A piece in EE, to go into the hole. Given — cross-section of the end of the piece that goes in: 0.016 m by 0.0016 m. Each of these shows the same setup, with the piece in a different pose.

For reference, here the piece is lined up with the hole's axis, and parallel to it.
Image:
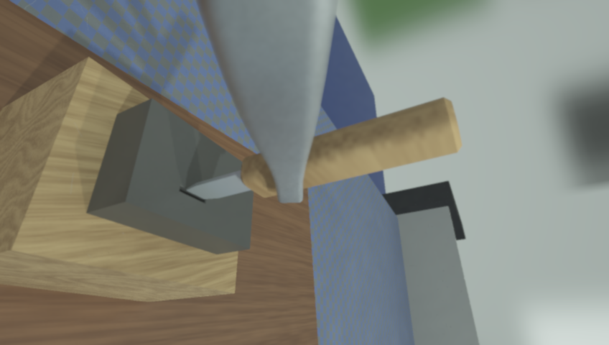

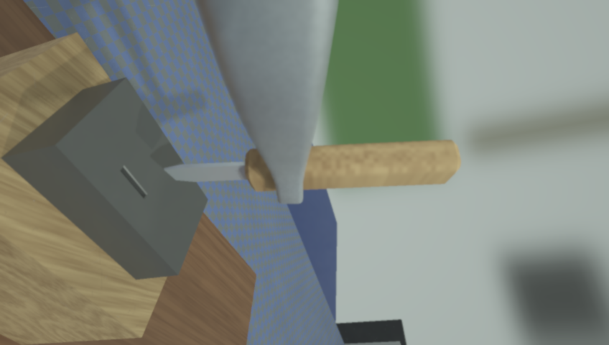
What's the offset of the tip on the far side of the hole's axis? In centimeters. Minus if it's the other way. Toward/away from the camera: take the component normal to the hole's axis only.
0.15
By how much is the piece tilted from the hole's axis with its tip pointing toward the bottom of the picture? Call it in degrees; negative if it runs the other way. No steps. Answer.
-8
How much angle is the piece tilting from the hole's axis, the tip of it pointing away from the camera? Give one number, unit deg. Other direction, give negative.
-11

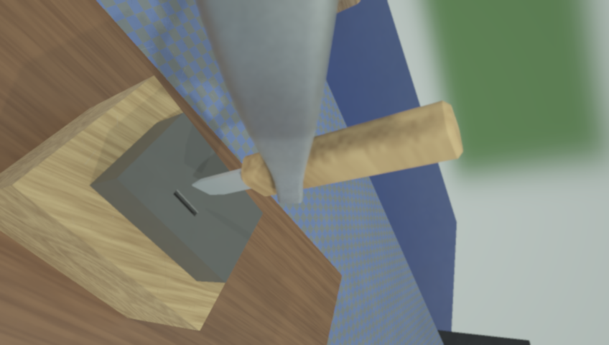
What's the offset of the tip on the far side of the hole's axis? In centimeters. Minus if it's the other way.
0.14
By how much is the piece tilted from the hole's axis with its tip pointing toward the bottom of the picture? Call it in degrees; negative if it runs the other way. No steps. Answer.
3
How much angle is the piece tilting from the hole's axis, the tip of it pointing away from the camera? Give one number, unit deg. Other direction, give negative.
-3

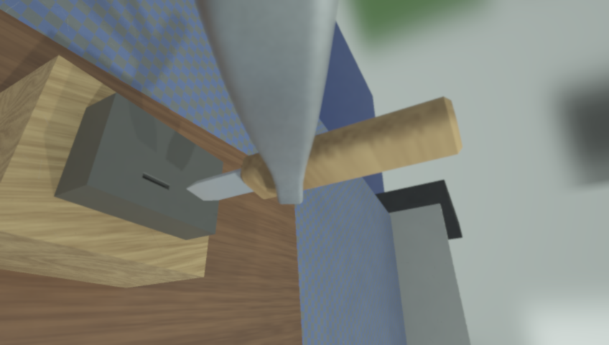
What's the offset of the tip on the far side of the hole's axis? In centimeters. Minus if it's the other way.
-0.47
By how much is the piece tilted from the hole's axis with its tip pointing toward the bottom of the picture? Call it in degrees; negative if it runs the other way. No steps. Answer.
0
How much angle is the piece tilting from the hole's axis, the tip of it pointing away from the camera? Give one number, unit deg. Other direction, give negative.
0

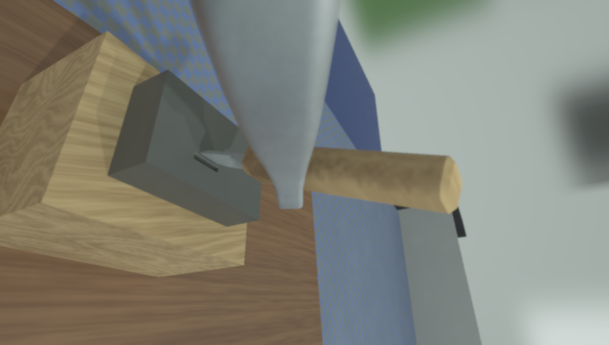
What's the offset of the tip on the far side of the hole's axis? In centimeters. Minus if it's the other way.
0.23
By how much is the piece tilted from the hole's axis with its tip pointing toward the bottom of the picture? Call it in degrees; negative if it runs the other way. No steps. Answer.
-15
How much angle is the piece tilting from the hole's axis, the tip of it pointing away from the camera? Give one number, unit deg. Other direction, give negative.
16

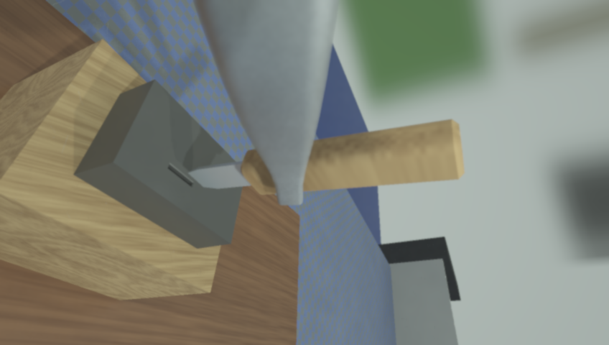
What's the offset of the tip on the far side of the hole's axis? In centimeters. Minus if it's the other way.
0.06
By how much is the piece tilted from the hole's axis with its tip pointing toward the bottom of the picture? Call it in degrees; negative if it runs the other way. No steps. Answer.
-5
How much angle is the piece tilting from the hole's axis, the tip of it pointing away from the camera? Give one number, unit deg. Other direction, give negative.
5

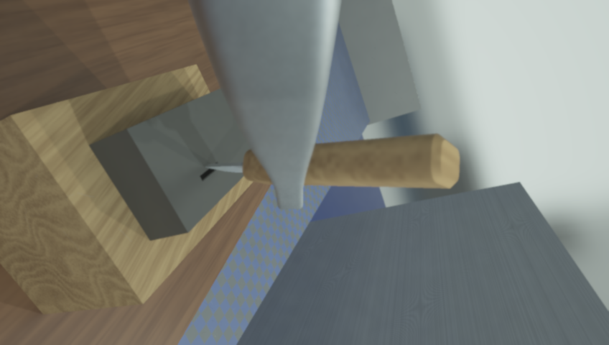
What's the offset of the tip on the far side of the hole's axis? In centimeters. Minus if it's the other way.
0.21
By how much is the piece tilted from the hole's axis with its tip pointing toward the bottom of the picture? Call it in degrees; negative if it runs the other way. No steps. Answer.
-9
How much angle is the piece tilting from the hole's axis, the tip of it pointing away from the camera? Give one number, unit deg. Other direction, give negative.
18

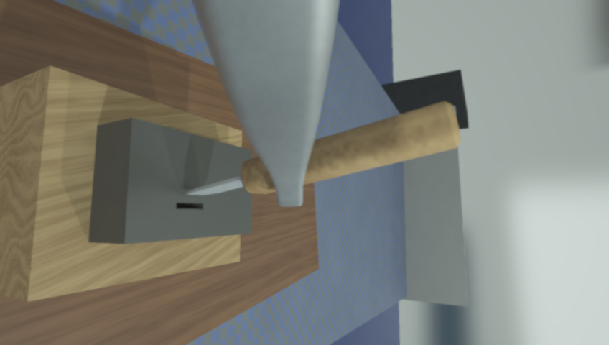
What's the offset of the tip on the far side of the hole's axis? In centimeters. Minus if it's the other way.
0.07
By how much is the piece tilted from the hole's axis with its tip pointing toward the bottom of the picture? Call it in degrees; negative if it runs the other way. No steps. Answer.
9
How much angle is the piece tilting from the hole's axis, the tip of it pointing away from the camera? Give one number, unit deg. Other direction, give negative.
-3
